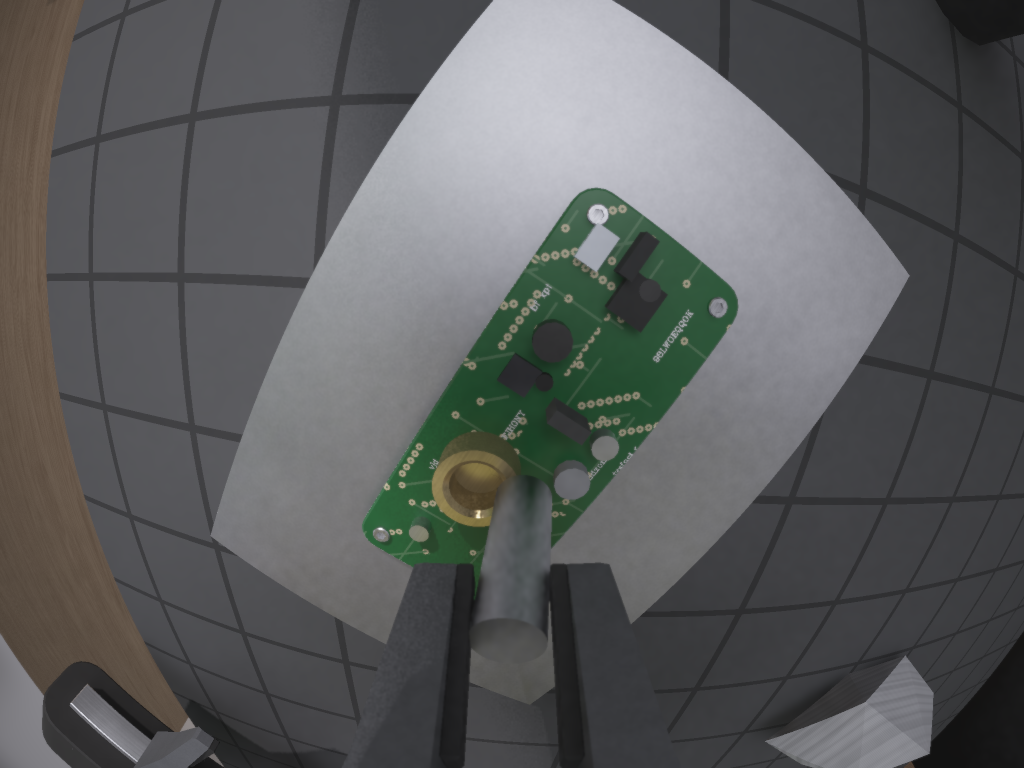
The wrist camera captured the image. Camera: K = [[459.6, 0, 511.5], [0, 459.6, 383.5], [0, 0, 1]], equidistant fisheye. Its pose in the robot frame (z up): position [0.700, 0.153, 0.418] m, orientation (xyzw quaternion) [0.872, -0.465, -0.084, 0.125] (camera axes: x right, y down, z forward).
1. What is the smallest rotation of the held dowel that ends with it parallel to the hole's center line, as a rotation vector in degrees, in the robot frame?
[0, 6, 0]

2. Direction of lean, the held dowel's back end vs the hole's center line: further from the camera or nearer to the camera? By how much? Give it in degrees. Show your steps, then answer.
If it were straight, the held dowel would be seen about 32° from end-on
It's seen about 36° from end-on
Its back end leans 36 - 32 = 4° further from the camera, so its tip points nearer to the camera
=> 4° further

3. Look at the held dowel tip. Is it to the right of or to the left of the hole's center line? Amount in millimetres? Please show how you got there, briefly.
Tip at (523, 498), hole at (475, 490)
Gap along the axis ≈ 2.7 mm
Pushed straight in, it lands at (523, 491)
Its miss has a component of 48.1 px to the right
Scale that way ≈ 5.02 px/mm
Offset = 48.1 / 5.02 = 9.6 mm
=> 9.6 mm right

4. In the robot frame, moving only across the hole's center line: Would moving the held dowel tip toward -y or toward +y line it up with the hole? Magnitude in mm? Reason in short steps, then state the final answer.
Move to the right ≈ -9.6 mm, along [0.46, -0.89, 0.00]
Move further from the camera ≈ 1.0 mm, along [-0.89, -0.46, 0.00]
y: -9.6 × -0.89 + 1.0 × -0.46 = 8.1 mm
=> 8.1 mm +y

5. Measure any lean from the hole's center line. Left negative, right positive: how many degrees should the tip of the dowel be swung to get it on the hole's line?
-3°

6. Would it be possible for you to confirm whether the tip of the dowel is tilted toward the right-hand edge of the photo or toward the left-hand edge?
It is tilted toward the right-hand edge.

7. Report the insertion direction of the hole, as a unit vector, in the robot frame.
[0.00, 0.00, -1.00]

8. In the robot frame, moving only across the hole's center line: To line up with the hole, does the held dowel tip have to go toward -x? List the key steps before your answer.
Move to the right ≈ -9.6 mm, along [0.46, -0.89, 0.00]
Move further from the camera ≈ 1.0 mm, along [-0.89, -0.46, 0.00]
x: -9.6 × 0.46 + 1.0 × -0.89 = -5.3 mm
=> yes

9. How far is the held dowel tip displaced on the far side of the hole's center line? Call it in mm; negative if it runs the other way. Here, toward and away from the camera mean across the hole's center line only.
-1.0

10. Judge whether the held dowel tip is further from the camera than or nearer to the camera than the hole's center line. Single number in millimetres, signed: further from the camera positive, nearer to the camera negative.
-1.0
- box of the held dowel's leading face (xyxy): [495, 474, 551, 520]
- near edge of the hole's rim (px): (477, 466)
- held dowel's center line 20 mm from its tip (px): (515, 570)
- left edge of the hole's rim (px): (448, 487)
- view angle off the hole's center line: 31°
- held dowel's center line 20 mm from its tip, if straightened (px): (522, 563)
